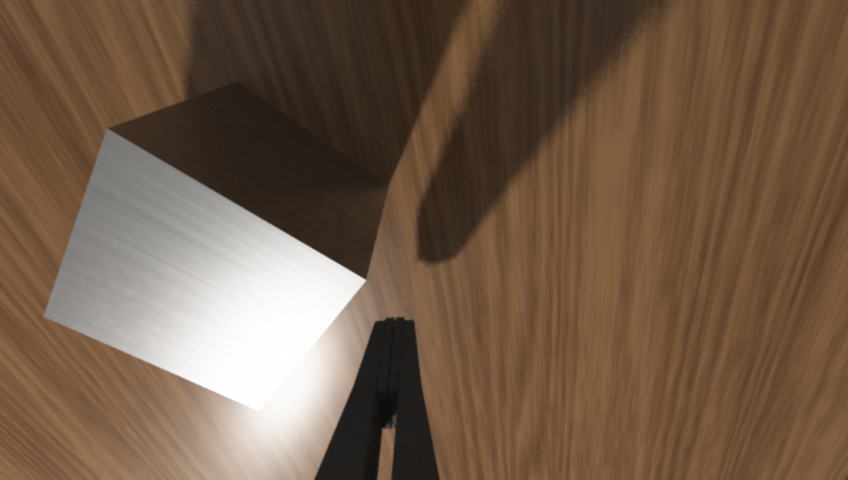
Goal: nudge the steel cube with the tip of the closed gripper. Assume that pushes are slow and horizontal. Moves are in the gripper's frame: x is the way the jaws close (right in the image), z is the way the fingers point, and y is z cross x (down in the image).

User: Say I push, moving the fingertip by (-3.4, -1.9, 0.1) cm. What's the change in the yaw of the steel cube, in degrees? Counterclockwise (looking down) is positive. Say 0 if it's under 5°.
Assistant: -44

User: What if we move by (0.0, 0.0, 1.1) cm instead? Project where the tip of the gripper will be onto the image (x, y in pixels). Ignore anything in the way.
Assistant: (400, 305)

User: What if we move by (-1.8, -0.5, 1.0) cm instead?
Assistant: (326, 292)
